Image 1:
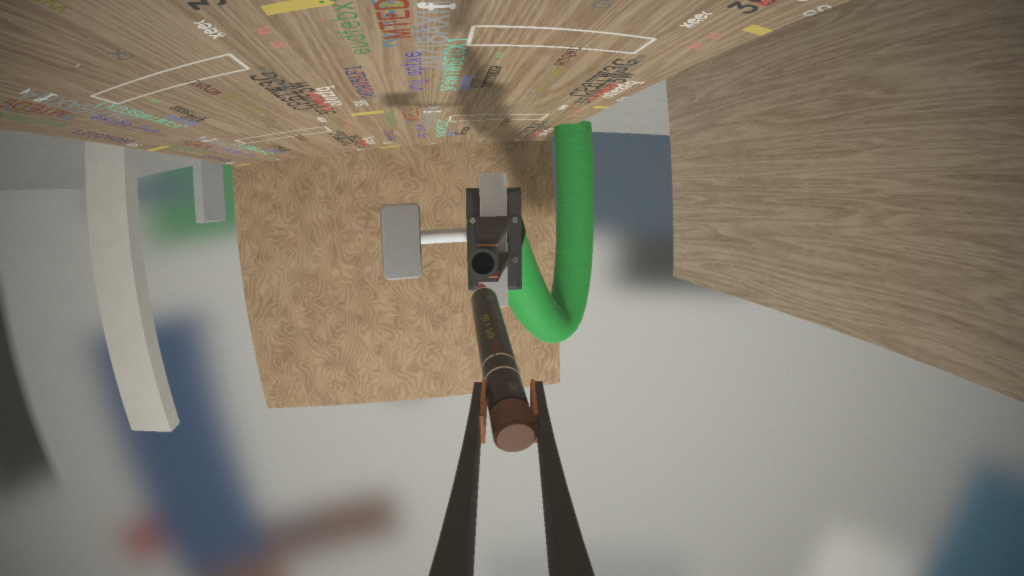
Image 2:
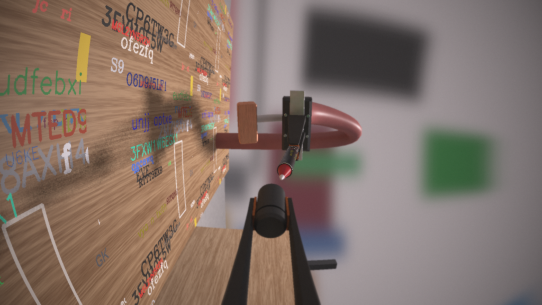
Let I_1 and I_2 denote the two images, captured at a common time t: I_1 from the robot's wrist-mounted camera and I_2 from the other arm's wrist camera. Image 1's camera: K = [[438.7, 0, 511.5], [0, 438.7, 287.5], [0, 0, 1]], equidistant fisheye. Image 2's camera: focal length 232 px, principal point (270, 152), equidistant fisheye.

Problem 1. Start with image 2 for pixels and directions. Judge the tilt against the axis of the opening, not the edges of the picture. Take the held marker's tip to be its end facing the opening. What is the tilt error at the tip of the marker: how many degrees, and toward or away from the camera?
8° toward the camera
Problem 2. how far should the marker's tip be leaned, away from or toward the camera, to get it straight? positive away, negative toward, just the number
+8°
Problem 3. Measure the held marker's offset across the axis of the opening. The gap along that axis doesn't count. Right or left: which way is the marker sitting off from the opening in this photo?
right
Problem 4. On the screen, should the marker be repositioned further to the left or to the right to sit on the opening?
It should be repositioned further to the left.
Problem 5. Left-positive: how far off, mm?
-6.4 mm
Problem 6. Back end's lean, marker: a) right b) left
a
